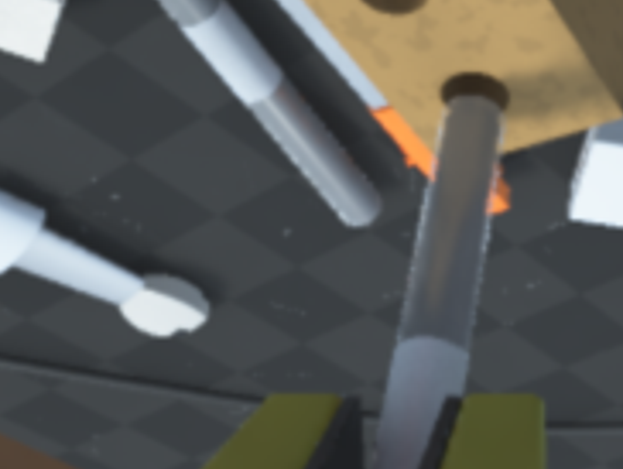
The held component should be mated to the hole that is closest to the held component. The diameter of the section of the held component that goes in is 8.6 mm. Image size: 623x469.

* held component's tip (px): (474, 114)
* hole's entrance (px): (474, 95)
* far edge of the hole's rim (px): (472, 119)
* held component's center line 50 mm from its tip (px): (416, 440)
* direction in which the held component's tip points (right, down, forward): [0.06, -0.80, 0.60]
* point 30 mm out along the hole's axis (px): (455, 275)
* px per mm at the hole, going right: 7.5
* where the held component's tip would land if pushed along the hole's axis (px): (475, 104)

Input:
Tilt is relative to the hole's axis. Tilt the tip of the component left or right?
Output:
Left

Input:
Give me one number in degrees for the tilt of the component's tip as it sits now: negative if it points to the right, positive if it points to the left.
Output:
-3.0°

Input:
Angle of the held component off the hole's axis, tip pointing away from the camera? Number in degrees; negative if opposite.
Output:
-0.8

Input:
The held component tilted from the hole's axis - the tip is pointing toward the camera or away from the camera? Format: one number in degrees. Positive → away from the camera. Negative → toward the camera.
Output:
-0.8

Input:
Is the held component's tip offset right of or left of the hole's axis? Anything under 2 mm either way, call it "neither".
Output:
neither

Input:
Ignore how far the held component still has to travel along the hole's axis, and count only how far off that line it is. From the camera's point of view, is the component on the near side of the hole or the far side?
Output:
The far side.

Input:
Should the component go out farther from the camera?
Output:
No
